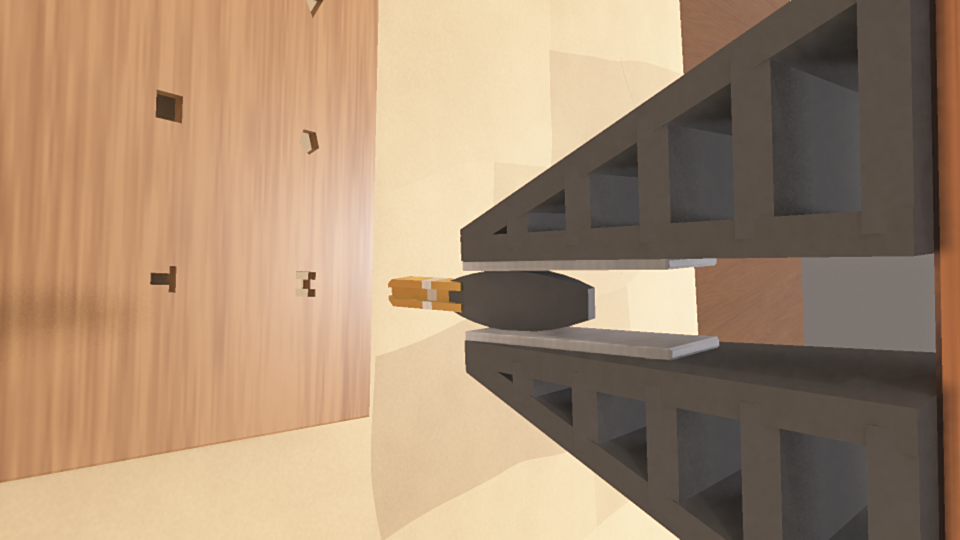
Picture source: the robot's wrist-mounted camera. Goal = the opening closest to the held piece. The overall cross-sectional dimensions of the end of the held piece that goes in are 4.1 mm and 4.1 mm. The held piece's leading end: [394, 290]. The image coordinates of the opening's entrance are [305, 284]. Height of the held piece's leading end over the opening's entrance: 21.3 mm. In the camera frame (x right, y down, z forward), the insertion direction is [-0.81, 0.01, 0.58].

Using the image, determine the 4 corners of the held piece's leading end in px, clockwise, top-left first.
[388, 283], [399, 281], [400, 297], [388, 300]
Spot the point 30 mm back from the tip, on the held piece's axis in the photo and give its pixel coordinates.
[568, 302]
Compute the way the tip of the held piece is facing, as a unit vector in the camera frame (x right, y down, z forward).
[-0.81, -0.03, 0.58]
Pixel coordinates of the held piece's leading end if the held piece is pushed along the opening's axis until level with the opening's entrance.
[301, 290]
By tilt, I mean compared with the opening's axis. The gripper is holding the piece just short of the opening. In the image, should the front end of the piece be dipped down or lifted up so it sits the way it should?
down
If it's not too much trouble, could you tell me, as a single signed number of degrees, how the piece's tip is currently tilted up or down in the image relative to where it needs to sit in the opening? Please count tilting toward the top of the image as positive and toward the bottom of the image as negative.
+3°
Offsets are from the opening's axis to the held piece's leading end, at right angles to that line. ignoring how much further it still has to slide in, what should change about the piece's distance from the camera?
make it farther
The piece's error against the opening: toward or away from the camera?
Toward
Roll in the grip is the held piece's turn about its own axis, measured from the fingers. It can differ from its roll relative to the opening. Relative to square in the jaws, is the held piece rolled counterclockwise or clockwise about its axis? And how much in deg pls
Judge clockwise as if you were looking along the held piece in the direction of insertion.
counterclockwise, 3 degrees
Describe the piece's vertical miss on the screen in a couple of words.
Too far down
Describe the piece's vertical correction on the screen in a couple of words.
Move it up
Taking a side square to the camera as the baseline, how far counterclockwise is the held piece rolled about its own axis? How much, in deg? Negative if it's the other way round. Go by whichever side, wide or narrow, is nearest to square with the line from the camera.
10
